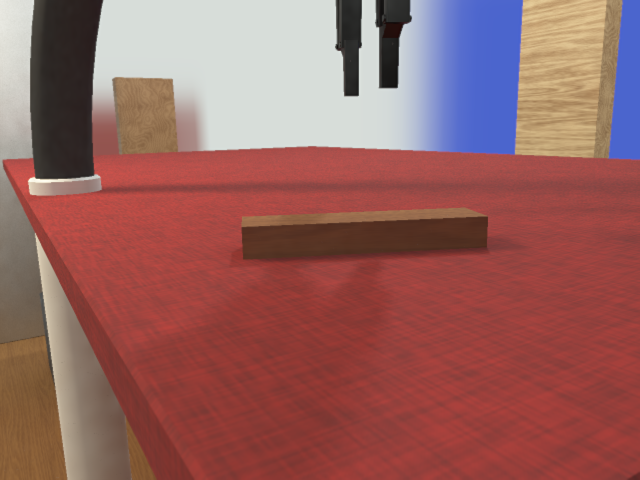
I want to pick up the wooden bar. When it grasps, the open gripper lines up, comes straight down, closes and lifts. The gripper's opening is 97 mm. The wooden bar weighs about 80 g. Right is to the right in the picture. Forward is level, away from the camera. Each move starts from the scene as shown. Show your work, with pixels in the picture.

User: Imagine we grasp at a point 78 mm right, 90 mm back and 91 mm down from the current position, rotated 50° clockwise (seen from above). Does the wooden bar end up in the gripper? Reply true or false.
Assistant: Open fingertips: [462, 227] and [514, 207]
Their height above the table: 16 mm
Way in: clear.
The fingers overlap it by 4 mm from their tips.
They only catch its edge, so the first finger pushes it aside.
Answer: false

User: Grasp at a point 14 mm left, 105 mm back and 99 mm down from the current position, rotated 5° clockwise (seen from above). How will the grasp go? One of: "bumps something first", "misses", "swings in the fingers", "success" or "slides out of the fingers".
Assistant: Open fingertips: [349, 223] and [377, 251]
Their height above the table: 8 mm
Way in: clear.
The fingers overlap it by 13 mm from their tips.
Width at the pads: 39 mm
Once gripped, the pads press on it head-on.
Weight: about 80 g
Center of mass: [362, 231], 0 mm horizontally from the middle of where it's gripped
The pads can hold that.
Answer: success

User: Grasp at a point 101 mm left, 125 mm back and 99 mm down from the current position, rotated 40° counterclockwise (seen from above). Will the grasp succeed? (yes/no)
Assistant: Open fingertips: [179, 235] and [283, 252]
Their height above the table: 9 mm
Way in: clear.
The fingers overlap it by 12 mm from their tips.
They only catch its edge, so the first finger pushes it aside.
Answer: no

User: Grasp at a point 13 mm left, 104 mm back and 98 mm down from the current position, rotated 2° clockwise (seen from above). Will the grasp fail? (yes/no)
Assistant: Open fingertips: [346, 221] and [382, 248]
Their height above the table: 9 mm
Way in: clear.
The fingers overlap it by 12 mm from their tips.
Width at the pads: 39 mm
Once gripped, the pads press on it head-on.
Weight: about 80 g
Center of mass: [362, 231], 0 mm horizontally from the middle of where it's gripped
The pads can hold that.
Answer: no

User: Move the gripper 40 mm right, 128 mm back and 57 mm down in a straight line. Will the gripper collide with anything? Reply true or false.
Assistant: Path of the gripper's tip: [367, 92] to [451, 174]
Height above the table: 107 mm to 50 mm
Nothing is in the way.
Answer: false
